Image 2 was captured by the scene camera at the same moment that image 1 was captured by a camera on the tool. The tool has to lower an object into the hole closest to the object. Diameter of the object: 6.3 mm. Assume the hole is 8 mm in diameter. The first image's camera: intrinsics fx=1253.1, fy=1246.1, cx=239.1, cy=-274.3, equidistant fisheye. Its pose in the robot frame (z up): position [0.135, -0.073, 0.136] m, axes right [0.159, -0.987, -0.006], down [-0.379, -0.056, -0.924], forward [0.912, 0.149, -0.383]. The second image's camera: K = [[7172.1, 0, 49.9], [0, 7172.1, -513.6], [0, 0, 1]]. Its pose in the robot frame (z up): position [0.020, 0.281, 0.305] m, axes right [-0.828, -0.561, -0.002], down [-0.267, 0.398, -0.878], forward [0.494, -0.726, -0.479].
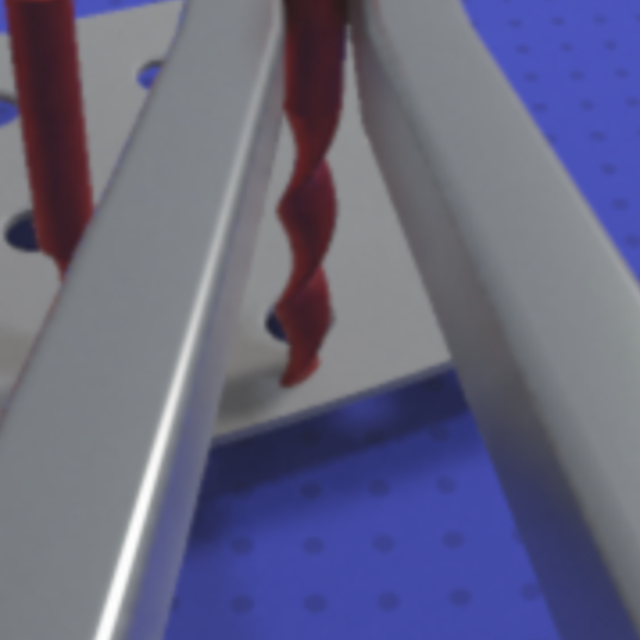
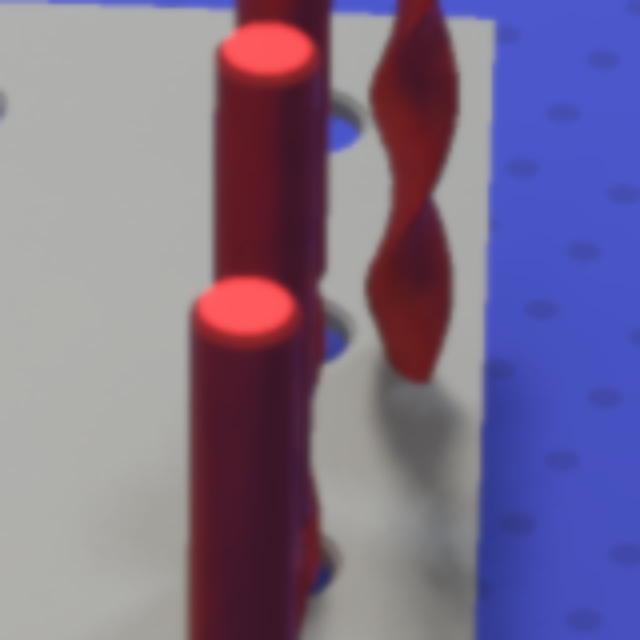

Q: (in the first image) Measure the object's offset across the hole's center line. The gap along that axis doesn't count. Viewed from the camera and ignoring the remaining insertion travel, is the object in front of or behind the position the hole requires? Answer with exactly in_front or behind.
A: in_front
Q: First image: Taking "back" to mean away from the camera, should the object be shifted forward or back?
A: back
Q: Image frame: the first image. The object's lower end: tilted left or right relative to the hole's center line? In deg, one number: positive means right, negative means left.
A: 0
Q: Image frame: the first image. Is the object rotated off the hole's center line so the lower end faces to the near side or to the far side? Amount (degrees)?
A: 0°
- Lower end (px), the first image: (299, 371)
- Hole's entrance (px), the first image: (297, 318)
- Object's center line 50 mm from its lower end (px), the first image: (312, 33)
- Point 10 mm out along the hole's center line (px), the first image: (299, 263)
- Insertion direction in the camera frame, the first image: [0.01, 0.92, 0.38]
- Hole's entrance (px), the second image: (291, 330)
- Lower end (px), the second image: (406, 359)
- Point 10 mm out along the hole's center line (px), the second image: (293, 210)
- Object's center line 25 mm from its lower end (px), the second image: (414, 52)
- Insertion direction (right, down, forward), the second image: [0.00, 0.88, 0.48]
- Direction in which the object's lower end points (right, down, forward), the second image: [0.00, 0.88, 0.48]
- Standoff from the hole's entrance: 0 mm
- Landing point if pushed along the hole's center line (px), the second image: (406, 361)
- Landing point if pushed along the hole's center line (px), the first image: (299, 372)
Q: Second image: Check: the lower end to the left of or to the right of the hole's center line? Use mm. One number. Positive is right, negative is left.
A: 8
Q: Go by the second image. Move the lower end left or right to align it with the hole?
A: Left
